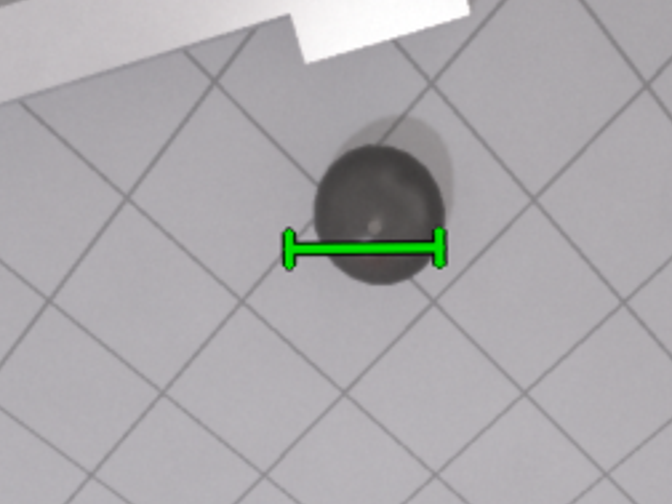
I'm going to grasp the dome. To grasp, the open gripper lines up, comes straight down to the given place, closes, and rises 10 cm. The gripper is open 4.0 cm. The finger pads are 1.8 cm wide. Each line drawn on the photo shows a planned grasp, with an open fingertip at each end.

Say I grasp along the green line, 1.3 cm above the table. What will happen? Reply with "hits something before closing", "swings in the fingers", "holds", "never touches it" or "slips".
slips
